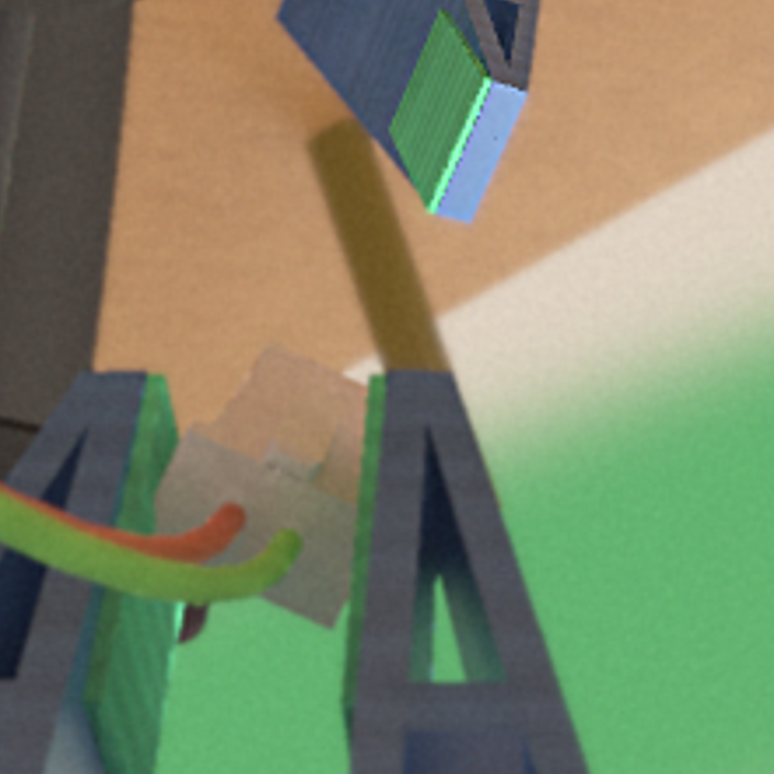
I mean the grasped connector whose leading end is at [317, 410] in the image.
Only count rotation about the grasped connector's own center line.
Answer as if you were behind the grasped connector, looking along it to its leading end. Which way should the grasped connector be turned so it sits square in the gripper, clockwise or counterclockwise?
counterclockwise
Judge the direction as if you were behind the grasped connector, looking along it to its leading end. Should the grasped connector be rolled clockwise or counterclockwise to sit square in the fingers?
counterclockwise
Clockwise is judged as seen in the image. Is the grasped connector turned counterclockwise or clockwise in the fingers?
clockwise
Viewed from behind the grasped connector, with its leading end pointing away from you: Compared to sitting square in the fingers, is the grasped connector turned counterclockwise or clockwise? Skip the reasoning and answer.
clockwise
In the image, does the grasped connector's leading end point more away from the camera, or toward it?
away
